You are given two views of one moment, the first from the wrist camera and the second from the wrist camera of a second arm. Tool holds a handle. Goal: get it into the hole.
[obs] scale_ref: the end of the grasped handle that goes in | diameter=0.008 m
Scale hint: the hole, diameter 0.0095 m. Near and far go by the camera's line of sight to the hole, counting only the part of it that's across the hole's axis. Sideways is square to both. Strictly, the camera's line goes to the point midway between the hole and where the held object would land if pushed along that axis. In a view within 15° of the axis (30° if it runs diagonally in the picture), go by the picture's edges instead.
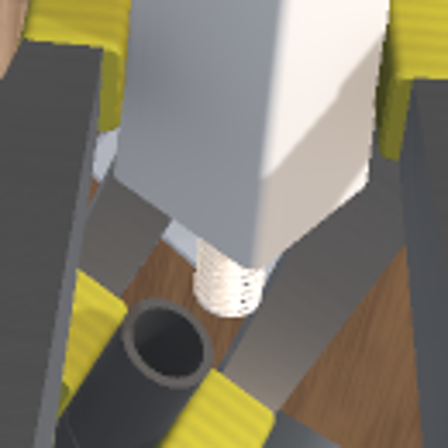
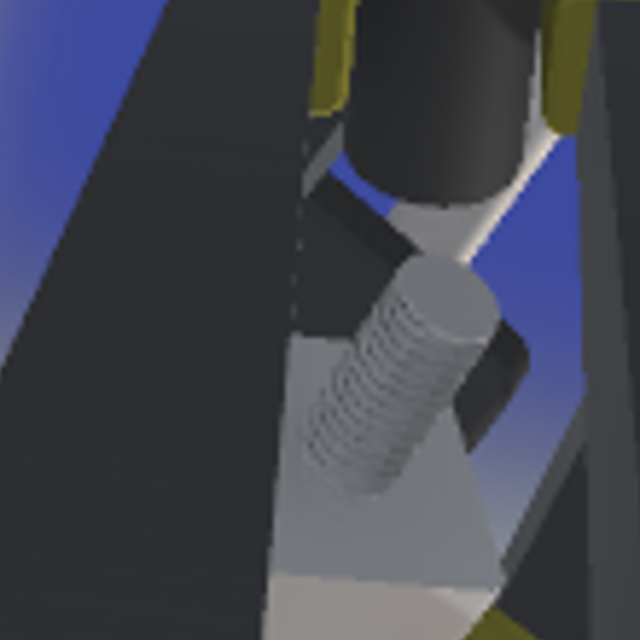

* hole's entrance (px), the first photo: (168, 342)
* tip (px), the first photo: (227, 293)
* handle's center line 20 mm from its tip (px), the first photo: (242, 159)
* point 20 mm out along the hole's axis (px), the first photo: (235, 243)
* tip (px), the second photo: (450, 295)
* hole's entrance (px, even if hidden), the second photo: (432, 145)
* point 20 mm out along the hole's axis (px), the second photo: (408, 369)
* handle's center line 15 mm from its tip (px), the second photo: (360, 432)
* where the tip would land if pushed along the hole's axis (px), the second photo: (468, 140)
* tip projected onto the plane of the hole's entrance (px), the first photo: (181, 359)
